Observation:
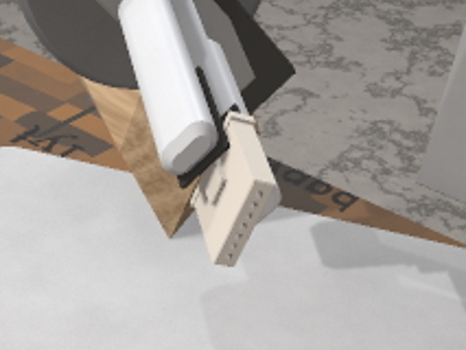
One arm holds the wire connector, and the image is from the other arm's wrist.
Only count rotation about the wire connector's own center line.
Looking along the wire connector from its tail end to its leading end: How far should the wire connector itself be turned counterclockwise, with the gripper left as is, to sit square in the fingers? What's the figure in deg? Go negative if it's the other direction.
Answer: 27

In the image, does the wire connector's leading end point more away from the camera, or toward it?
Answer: Toward

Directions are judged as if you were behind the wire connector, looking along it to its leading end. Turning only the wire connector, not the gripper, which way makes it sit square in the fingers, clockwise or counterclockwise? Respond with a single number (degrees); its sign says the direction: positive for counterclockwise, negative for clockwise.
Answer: 27

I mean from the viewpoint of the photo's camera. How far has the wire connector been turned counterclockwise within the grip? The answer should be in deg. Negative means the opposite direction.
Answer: 27
